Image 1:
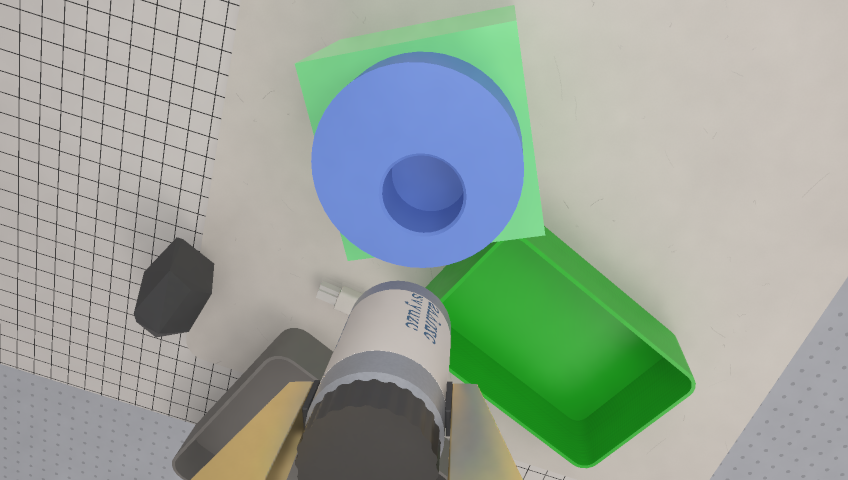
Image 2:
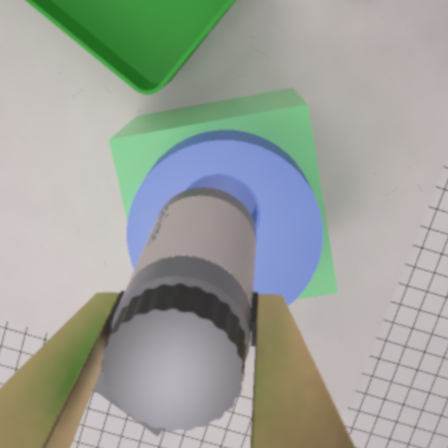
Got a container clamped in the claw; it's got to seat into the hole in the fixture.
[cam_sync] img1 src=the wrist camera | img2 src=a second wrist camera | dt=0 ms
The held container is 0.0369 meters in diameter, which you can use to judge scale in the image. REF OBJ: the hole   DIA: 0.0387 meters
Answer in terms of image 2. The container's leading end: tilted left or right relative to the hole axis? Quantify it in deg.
Right, 2°
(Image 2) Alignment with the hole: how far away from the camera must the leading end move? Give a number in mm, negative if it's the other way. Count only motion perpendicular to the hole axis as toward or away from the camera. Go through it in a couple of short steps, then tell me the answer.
Image 2: leading end at (205, 232), hole at (218, 214)
Image 1: leading end at (400, 326), hole at (422, 196)
Let g be the gap along the axis, d the offset away from image 2's camera, and s the offset to the right in image 2
s ≈ -4.4 mm
In image 2 it looks 7.1 mm out along the axis: 0.29 g + 0.96 d + 0.02 s = 7.1
In image 1 it looks 46.9 mm out along the axis: 0.37 g - 0.91 d + 0.18 s = 46.9
Solving: g = 84.5 mm, d = -18.0 mm
Answer: +18.0
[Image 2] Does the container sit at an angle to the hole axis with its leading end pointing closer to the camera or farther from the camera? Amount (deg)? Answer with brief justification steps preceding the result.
If it were straight, the container would be seen about 19° from end-on
It's seen about 26° from end-on
Its back end leans 26 - 19 = 7° farther from the camera, so its leading end points closer to the camera
Answer: Closer, 7°
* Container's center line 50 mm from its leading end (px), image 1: (382, 401)
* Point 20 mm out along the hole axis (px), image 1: (416, 211)
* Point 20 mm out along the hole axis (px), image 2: (217, 226)
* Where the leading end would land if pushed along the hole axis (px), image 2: (214, 178)
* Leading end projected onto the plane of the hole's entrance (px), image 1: (427, 232)
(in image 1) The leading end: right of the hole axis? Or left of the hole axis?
Right
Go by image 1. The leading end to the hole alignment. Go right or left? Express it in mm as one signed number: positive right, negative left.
-7.3
